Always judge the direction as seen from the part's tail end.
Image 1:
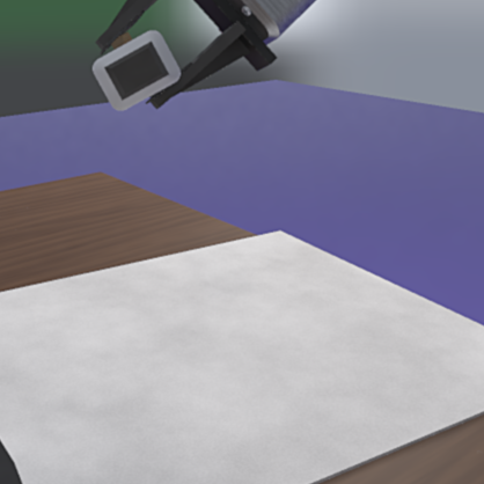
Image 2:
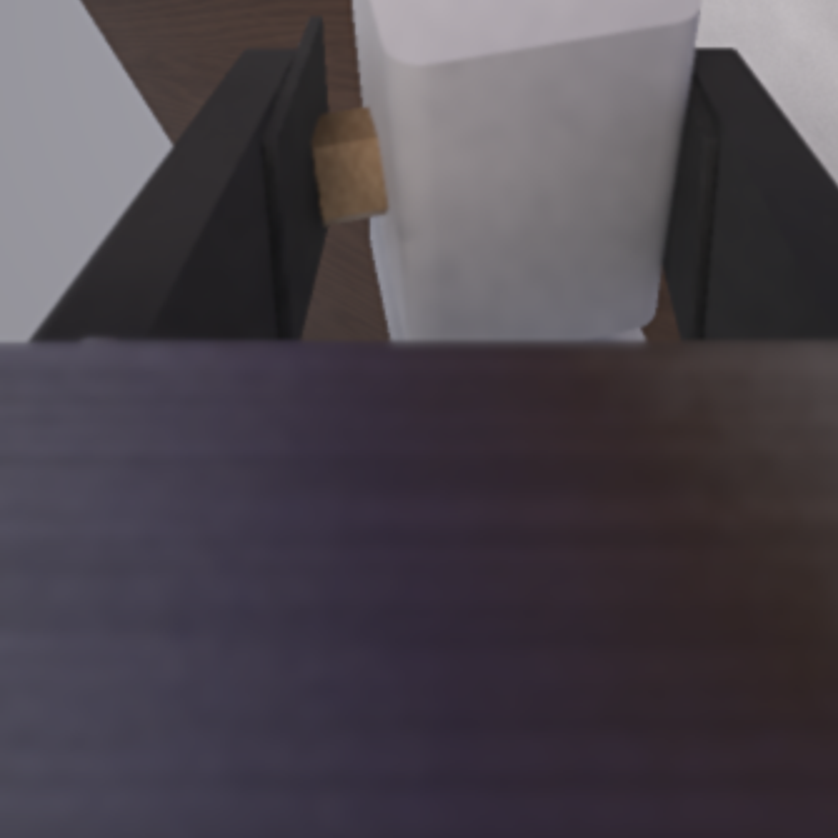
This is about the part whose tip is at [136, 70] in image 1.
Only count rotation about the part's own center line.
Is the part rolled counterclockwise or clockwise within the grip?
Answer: counterclockwise
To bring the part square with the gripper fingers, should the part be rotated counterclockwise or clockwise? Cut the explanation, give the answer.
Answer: clockwise
